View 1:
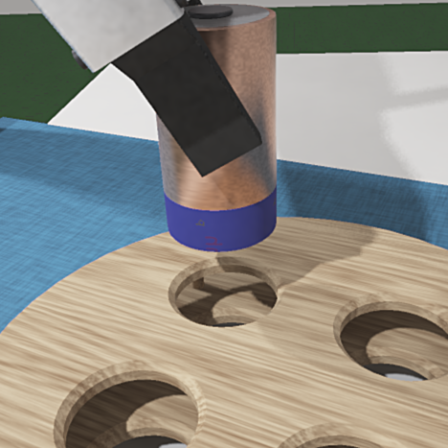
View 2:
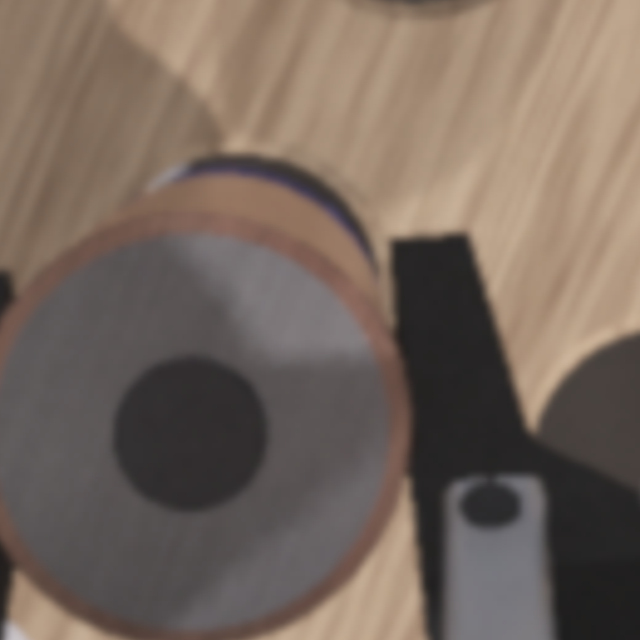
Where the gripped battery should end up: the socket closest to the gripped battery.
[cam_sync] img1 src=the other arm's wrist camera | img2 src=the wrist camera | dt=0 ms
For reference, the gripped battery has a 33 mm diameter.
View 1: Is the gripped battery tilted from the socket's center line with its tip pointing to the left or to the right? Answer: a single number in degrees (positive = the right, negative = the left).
0
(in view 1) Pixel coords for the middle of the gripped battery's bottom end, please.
(222, 222)
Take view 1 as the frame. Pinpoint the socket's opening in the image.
(225, 288)
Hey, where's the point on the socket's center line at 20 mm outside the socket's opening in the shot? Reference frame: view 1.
(223, 236)
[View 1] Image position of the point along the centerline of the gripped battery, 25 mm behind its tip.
(217, 146)
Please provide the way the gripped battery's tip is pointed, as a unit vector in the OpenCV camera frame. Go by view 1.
[0.04, 0.88, 0.48]
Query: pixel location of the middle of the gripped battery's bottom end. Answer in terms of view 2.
(226, 324)
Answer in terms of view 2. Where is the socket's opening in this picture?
(238, 296)
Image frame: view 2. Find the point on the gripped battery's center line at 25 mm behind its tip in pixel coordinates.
(214, 360)
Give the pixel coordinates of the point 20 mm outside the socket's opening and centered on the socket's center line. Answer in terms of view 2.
(230, 318)
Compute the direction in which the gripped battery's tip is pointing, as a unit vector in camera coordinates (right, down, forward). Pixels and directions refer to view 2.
[-0.04, 0.00, 1.00]
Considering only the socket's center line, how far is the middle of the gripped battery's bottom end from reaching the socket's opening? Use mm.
24.5 mm
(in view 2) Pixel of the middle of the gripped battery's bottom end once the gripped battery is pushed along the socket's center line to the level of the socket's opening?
(236, 296)
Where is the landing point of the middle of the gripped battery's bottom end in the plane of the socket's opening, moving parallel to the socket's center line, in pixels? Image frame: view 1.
(225, 288)
